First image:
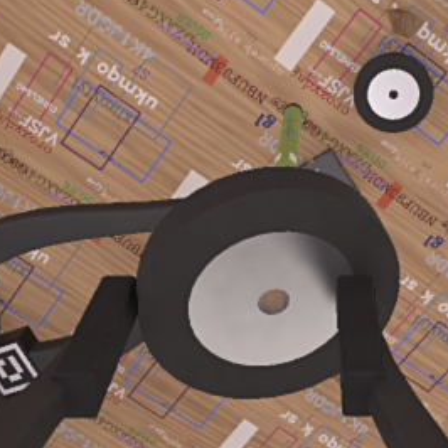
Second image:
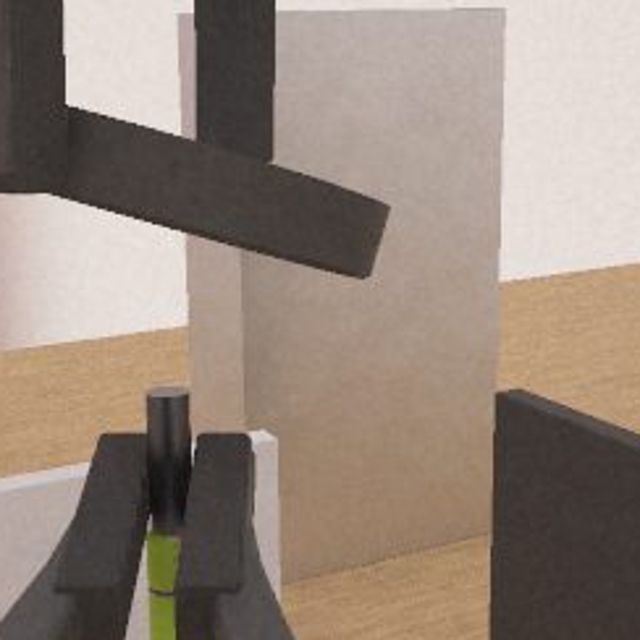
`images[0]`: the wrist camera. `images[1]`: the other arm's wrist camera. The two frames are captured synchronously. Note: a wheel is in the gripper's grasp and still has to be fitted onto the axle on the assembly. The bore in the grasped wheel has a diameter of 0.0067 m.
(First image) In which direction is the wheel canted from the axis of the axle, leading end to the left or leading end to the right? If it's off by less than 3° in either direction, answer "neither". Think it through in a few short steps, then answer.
Leading end at [265, 274]
10 mm back along its center line: [274, 303]
If it were straight, that would be at [262, 295]
The difference has a component of 12.9 px to the right
At about 4.87 px/mm, that's 12.9 / 4.87 = 2.6 mm
Its back end leans asin(2.6 / 10) = 15° that way, so its leading end points to the left
=> left
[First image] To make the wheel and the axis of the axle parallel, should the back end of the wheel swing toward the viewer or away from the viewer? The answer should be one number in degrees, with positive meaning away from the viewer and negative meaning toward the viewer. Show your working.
Leading end at [265, 274]
10 mm back along its center line: [274, 303]
If it were straight, that would be at [262, 295]
The difference has a component of 7.5 px away from the viewer
At about 4.36 px/mm, that's 7.5 / 4.36 = 1.7 mm
Its back end leans asin(1.7 / 10) = 10° that way, so its leading end points toward the viewer
=> -10
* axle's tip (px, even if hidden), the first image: [275, 235]
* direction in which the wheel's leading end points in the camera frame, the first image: [-0.23, -0.50, 0.83]
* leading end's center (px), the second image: [155, 220]
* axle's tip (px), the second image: [167, 391]
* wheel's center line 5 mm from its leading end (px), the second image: [166, 181]
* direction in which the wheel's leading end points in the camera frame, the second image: [-0.27, 0.96, 0.06]
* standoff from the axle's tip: 22.1 mm
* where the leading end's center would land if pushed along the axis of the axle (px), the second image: [162, 393]
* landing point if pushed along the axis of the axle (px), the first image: [272, 234]
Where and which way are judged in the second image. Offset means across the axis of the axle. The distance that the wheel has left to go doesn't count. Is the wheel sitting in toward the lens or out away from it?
in
